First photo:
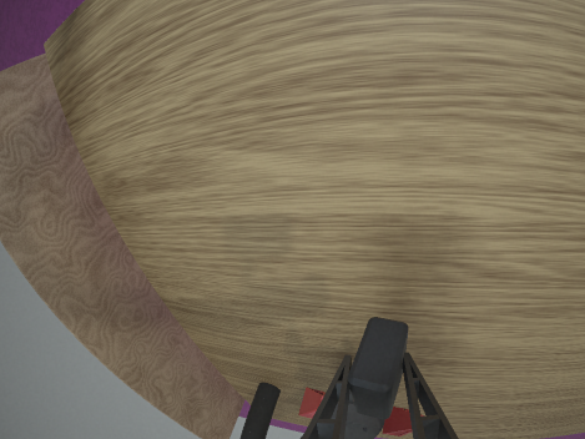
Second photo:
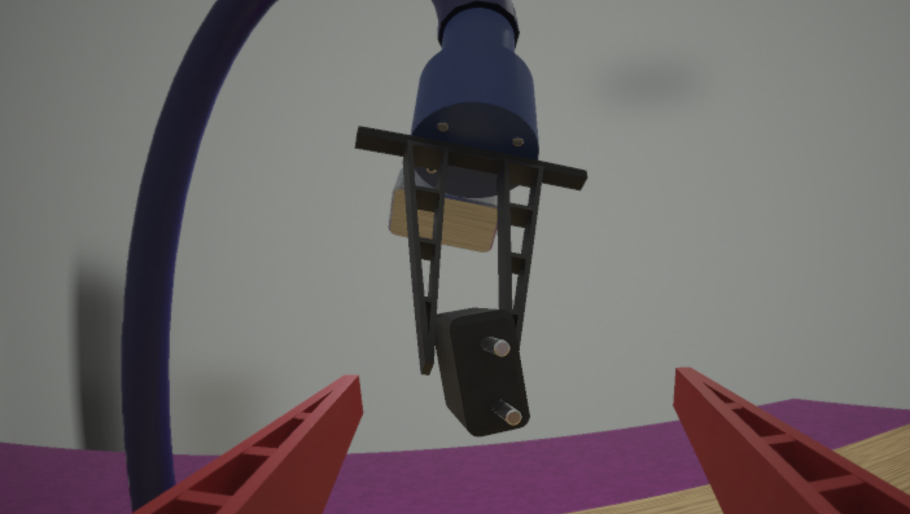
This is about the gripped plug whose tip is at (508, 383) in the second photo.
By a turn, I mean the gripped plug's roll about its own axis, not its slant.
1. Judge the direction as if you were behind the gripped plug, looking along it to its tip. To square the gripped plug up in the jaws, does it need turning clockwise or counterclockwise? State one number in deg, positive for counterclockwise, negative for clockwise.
17

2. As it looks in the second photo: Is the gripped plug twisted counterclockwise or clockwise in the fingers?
Counterclockwise

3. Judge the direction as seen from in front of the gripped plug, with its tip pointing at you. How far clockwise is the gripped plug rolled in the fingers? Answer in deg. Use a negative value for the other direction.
-17

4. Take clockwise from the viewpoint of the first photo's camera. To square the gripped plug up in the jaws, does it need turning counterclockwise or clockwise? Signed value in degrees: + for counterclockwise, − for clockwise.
17

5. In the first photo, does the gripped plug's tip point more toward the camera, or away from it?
Away
